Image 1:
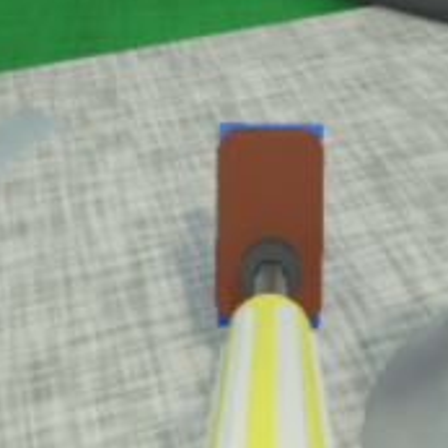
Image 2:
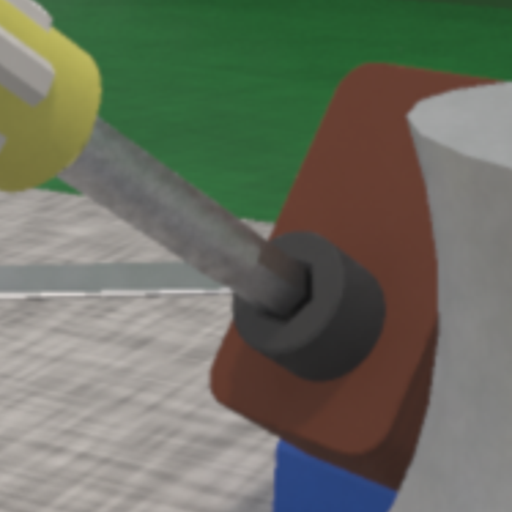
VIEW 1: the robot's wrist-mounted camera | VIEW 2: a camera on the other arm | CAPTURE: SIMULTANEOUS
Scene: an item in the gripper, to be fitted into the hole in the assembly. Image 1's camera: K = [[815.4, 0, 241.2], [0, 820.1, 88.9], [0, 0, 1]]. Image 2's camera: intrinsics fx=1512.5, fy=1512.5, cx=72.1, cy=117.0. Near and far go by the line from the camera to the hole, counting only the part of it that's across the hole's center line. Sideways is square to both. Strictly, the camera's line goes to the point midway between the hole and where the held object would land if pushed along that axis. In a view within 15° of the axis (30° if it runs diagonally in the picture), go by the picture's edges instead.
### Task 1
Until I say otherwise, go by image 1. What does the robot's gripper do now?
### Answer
It's lined up and straight, so guide it straight in.
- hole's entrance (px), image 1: (270, 275)
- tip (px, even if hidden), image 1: (270, 276)
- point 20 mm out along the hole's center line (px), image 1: (270, 300)
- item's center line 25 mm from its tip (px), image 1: (269, 307)
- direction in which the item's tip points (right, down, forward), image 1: [0.04, -0.03, 1.00]
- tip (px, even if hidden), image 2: (283, 289)
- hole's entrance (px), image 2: (284, 290)
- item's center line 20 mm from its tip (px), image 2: (178, 216)
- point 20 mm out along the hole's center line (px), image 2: (179, 217)
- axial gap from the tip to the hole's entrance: 0.2 mm
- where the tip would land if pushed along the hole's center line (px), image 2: (284, 290)
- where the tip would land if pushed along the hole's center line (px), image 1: (270, 275)
